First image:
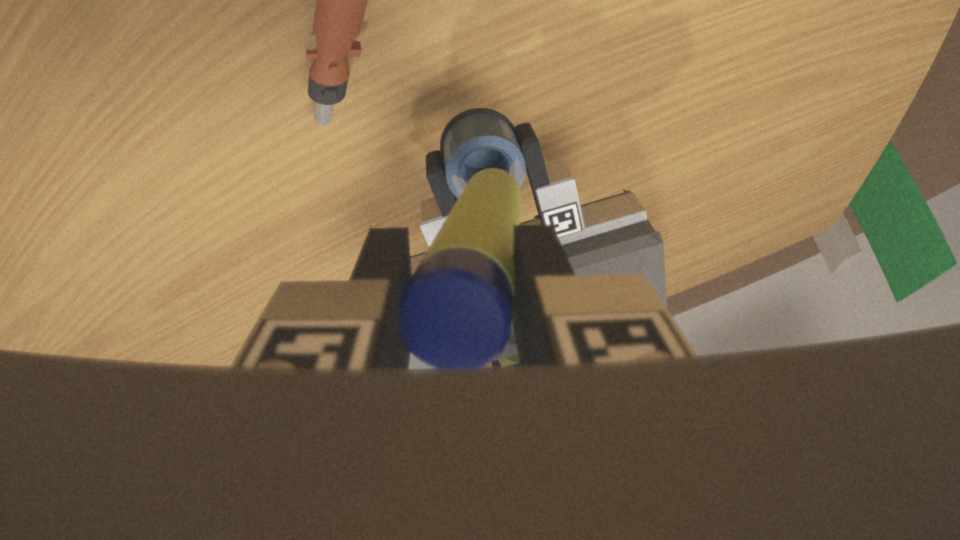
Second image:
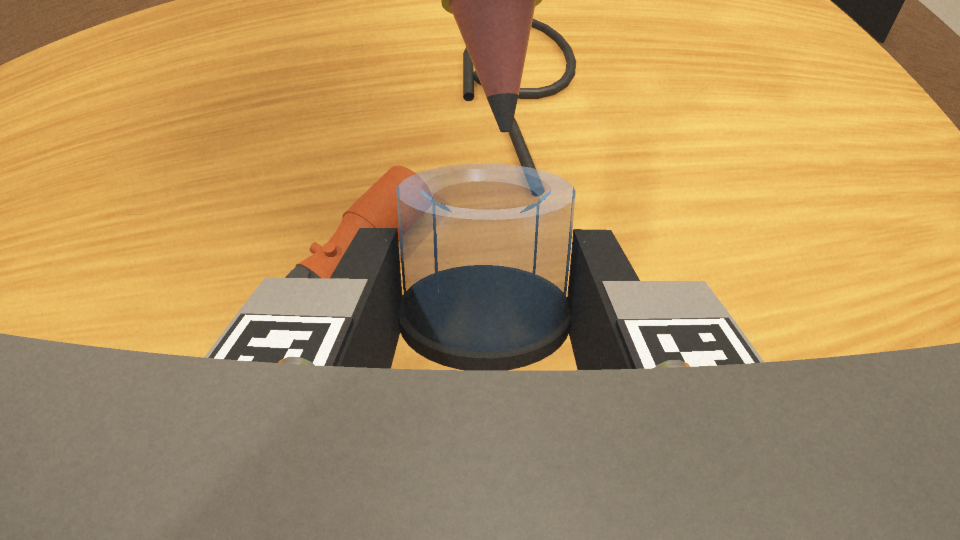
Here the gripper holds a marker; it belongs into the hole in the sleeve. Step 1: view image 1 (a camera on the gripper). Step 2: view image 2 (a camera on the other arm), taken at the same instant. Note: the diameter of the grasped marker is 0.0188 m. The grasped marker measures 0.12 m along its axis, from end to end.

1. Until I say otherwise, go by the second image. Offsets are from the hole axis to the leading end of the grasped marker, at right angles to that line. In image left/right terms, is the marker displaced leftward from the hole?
No
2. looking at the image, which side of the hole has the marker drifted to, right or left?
right
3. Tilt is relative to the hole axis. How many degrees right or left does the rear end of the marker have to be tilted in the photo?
5.9° right.
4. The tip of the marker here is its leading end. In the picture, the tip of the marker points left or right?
right
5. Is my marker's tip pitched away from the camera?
No.
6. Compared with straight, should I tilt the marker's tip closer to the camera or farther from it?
Farther from the camera.
